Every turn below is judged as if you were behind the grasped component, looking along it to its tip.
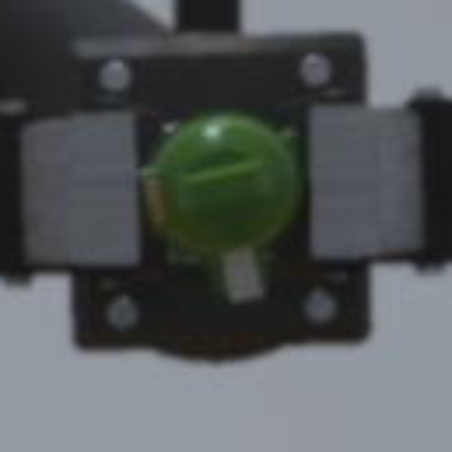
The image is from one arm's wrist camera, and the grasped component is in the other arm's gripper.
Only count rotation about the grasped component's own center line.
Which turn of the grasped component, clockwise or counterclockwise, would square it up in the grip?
Counterclockwise
